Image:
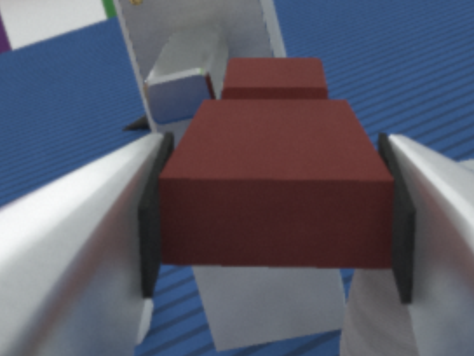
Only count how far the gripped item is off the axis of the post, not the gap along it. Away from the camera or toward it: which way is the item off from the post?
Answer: toward

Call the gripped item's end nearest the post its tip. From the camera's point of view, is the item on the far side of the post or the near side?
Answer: The near side

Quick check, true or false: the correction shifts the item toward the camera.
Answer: False

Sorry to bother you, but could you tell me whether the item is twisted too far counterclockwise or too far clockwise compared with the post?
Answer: Clockwise

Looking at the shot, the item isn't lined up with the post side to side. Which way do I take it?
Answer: Left

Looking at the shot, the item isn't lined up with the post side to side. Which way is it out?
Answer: Right
